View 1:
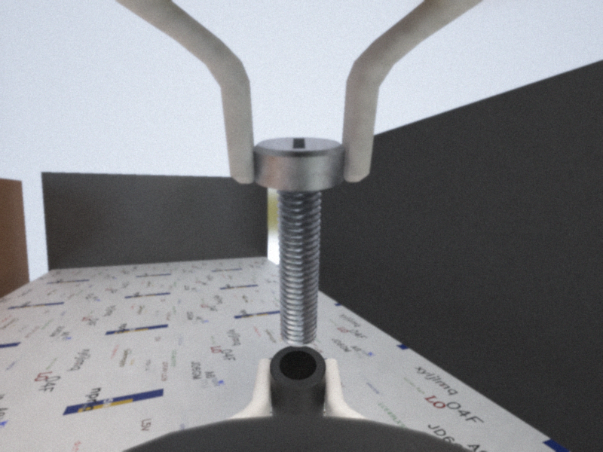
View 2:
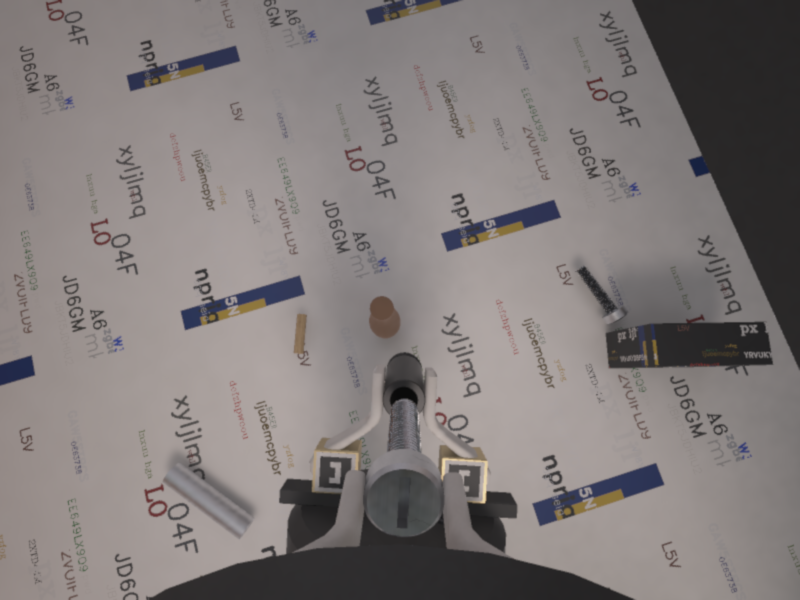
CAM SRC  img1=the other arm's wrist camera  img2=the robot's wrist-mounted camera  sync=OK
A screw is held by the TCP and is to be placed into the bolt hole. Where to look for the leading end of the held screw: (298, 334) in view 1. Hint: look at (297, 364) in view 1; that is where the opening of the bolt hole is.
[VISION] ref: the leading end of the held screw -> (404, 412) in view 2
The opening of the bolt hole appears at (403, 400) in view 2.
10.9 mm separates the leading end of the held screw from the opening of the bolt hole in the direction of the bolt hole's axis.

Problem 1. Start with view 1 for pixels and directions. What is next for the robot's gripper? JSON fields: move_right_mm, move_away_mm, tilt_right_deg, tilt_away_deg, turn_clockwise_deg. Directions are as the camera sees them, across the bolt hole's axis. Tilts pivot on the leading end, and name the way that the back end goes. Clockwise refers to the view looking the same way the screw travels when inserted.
{"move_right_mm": -0.2, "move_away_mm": -0.1, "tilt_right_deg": 0, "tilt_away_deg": 0, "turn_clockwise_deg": 0}
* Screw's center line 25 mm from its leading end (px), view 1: (298, 253)
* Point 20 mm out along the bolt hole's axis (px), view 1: (297, 307)
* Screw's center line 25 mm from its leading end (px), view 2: (404, 447)
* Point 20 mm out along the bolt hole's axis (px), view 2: (403, 423)
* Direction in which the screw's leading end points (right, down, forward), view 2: [0.03, -0.17, 0.99]
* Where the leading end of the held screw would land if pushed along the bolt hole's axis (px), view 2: (404, 400)
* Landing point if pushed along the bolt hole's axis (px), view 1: (298, 364)
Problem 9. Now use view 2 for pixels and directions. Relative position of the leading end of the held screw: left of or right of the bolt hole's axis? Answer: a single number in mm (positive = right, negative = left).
0.2
